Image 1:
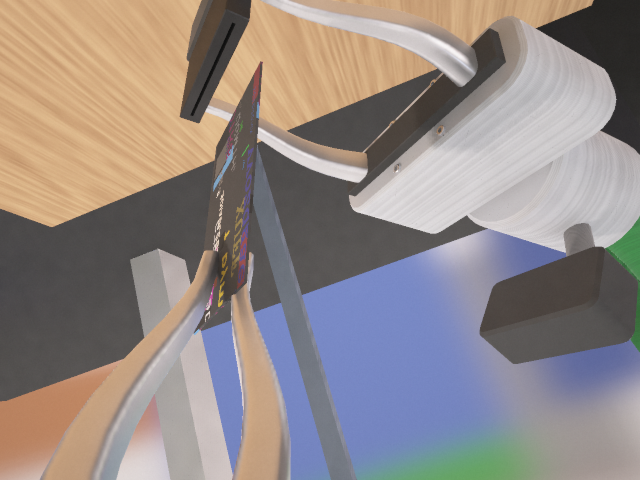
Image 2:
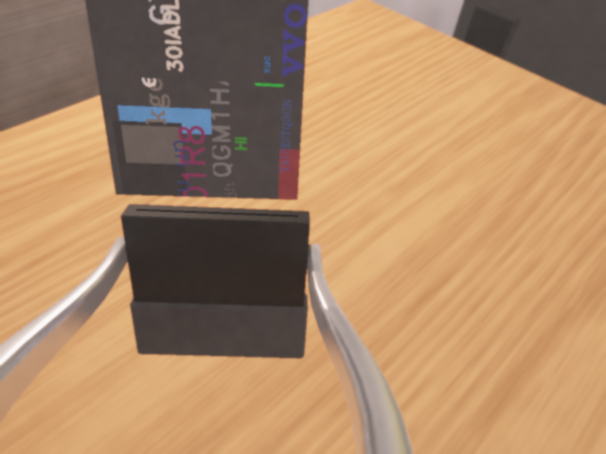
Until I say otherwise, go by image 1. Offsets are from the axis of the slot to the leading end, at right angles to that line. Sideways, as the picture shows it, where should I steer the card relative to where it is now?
Further left

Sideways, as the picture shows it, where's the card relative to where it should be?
Too far right

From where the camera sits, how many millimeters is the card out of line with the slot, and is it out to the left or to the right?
11.9 mm, to the right

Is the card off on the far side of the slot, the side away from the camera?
Yes

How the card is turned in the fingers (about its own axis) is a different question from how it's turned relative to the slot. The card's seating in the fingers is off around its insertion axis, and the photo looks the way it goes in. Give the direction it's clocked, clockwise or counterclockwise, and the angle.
clockwise, 24°
